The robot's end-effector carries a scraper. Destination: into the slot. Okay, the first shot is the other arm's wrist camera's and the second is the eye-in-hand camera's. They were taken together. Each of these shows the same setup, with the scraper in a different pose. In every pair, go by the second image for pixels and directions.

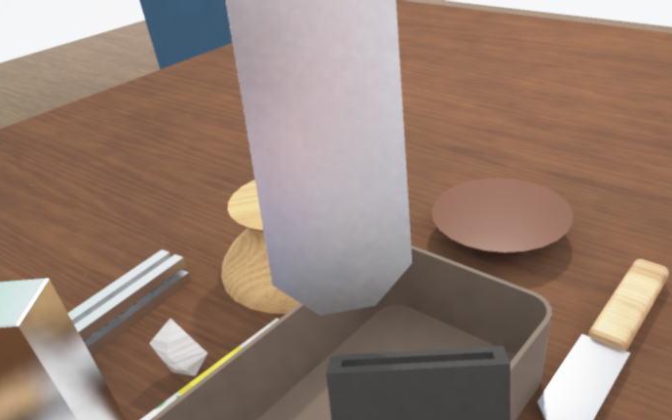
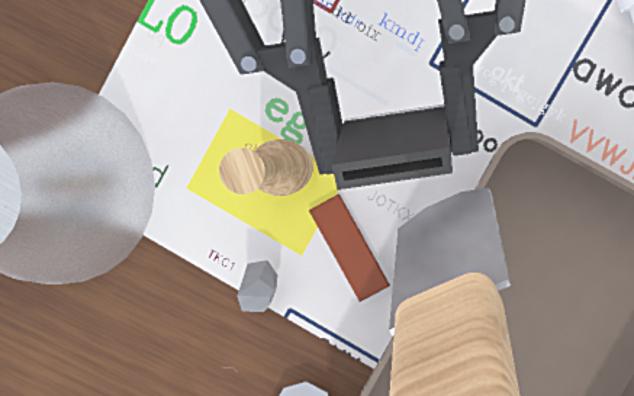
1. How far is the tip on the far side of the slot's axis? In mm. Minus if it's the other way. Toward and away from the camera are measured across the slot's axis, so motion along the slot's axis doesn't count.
+6.4
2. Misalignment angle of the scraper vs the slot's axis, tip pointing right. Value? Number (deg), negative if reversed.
+0.2
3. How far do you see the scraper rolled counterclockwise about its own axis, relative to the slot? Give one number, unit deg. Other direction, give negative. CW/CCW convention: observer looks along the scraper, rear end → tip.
+16.5
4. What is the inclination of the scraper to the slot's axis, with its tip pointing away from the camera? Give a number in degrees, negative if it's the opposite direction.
+3.1
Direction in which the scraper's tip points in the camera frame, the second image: [-0.02, -0.37, 0.93]

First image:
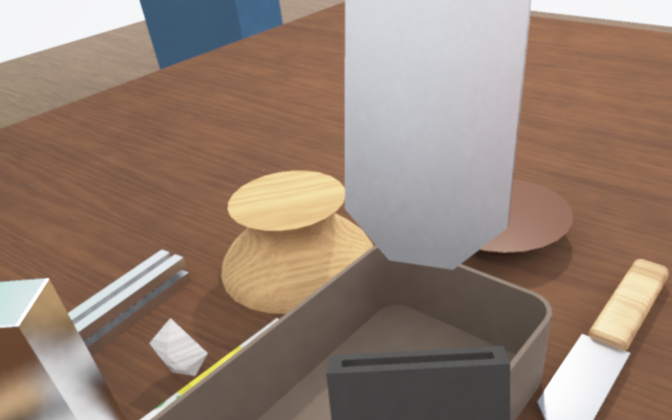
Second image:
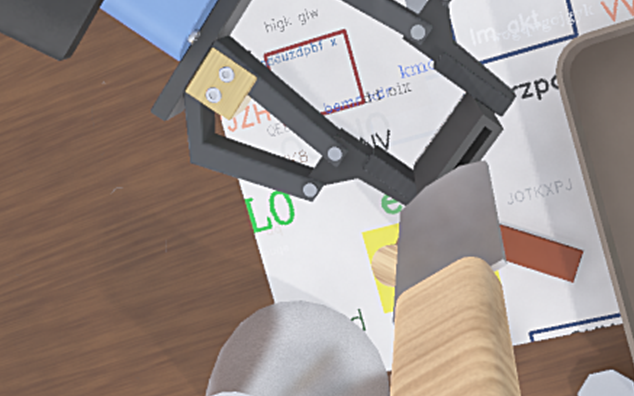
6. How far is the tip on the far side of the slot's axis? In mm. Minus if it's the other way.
-4.8
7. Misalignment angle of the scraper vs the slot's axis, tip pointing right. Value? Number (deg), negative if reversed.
+4.1
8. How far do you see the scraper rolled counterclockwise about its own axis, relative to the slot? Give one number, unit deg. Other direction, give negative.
-21.4
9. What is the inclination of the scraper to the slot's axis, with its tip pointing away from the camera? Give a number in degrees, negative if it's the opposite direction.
-3.5
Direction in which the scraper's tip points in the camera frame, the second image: [-0.02, -0.42, 0.91]
